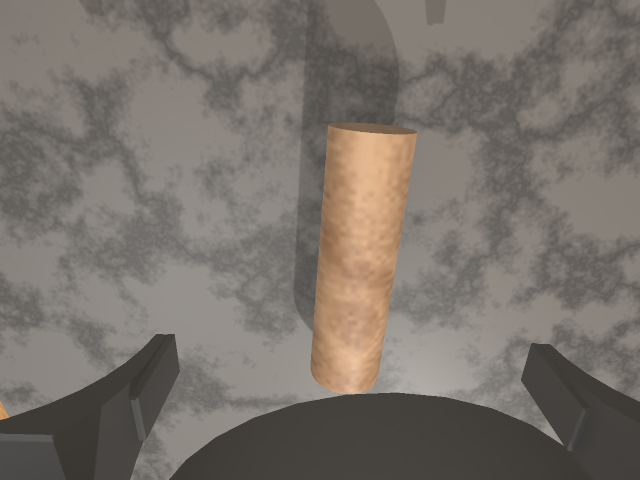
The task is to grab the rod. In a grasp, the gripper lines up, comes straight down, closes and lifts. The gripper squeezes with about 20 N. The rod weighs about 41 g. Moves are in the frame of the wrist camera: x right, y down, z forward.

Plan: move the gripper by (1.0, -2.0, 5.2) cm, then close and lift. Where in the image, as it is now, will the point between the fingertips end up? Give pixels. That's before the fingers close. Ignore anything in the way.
(364, 268)

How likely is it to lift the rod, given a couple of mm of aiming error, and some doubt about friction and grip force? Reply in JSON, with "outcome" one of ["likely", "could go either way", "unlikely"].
{"outcome": "likely"}

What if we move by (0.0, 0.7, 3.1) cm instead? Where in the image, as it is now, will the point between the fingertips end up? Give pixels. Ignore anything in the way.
(344, 349)

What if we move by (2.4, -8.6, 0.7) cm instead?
(430, 58)
